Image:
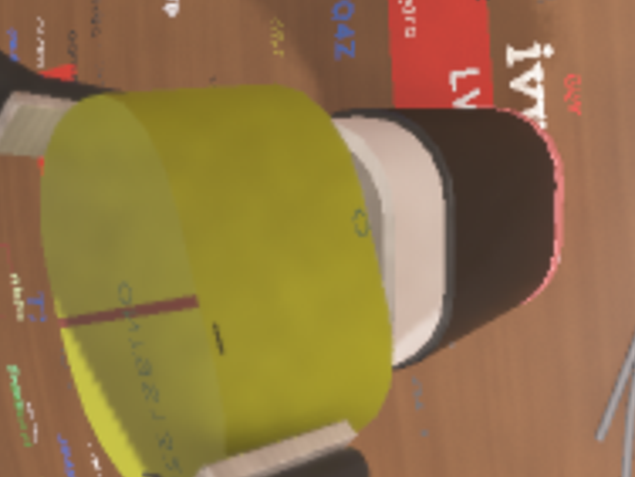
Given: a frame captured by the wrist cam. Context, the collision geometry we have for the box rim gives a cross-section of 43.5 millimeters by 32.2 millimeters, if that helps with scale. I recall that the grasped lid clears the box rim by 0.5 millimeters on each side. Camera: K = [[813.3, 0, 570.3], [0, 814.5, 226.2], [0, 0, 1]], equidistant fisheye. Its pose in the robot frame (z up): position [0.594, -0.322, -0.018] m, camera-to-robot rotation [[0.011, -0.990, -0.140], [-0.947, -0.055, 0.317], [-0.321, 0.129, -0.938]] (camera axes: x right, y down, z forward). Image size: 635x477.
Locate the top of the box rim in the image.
(309, 256)
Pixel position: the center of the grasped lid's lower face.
(282, 266)
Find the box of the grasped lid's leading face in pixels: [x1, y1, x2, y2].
[195, 83, 395, 436]
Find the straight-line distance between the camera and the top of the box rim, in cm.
13.1 cm
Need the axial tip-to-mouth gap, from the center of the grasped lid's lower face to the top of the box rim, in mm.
19 mm
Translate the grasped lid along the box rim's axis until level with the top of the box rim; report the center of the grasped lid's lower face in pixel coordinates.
(359, 245)
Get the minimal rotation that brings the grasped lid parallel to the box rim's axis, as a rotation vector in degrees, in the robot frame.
[11, 2, 0]
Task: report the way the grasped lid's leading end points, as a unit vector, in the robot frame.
[0.04, -0.19, -0.98]
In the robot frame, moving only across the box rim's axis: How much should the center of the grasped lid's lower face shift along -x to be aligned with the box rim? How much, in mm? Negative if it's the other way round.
3
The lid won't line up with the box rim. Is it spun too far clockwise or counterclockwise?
It's spun 15° too far counterclockwise.
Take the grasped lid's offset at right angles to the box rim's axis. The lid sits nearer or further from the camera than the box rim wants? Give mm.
Nearer, 10 mm.
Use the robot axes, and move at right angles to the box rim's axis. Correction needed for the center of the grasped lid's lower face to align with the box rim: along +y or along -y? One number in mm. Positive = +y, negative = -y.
10
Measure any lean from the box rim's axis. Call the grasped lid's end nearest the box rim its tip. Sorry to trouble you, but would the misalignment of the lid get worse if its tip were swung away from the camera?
No
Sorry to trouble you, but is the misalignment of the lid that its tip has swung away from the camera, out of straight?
No
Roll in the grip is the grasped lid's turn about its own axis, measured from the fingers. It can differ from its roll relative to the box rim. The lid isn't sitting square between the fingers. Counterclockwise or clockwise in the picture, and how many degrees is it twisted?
Clockwise, 32°
